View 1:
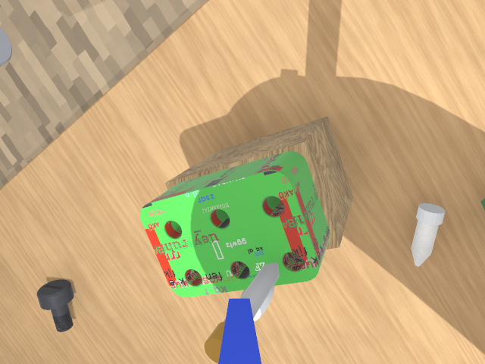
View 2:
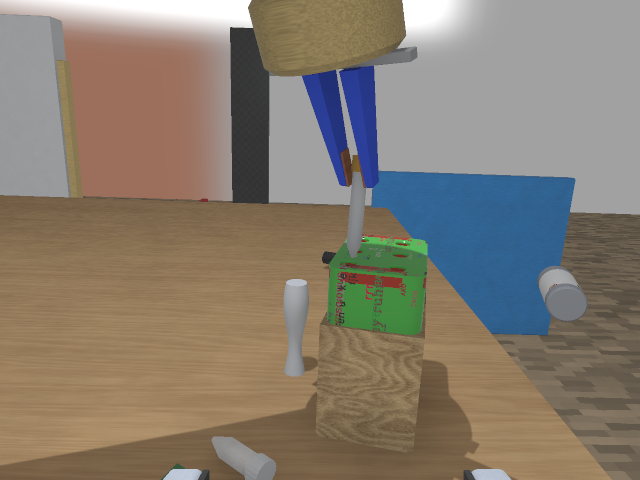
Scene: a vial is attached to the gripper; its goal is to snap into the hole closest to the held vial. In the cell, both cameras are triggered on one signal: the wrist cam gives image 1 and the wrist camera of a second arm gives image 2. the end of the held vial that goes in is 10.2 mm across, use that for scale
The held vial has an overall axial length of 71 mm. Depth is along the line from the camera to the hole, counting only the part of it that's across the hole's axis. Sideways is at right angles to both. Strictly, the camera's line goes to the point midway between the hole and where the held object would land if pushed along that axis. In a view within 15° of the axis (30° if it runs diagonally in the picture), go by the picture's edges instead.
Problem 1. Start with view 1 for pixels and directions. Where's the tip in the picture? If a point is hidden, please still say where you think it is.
(276, 264)
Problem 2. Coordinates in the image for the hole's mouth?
(292, 262)
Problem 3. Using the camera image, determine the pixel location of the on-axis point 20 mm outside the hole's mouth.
(283, 282)
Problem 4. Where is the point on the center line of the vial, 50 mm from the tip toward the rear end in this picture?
(239, 319)
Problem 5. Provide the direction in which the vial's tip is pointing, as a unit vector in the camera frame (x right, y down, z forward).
[0.40, -0.31, 0.86]
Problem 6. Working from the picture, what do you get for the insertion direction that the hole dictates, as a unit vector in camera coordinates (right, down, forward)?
[0.34, -0.32, 0.88]
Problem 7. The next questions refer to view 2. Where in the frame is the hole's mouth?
(348, 263)
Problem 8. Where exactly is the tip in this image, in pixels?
(352, 257)
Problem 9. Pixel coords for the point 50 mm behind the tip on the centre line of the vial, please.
(358, 186)
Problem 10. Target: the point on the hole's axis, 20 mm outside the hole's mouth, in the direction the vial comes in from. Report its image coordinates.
(349, 235)
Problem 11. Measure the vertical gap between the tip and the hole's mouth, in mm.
1.6 mm
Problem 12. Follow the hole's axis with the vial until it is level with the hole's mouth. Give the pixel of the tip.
(352, 259)
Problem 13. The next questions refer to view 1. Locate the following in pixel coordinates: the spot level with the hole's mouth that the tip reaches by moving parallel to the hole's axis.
(276, 262)
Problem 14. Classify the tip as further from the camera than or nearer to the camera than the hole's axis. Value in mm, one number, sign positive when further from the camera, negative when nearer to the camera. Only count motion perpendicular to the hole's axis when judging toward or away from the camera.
5.0
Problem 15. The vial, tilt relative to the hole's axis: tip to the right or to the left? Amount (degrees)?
right, 3°
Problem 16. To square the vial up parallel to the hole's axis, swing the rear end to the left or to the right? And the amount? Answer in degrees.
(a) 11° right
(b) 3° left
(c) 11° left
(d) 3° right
d
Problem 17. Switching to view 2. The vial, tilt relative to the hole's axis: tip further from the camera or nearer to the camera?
nearer
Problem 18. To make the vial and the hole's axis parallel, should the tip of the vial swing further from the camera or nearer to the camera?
further
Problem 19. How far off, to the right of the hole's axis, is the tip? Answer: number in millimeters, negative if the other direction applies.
2.7
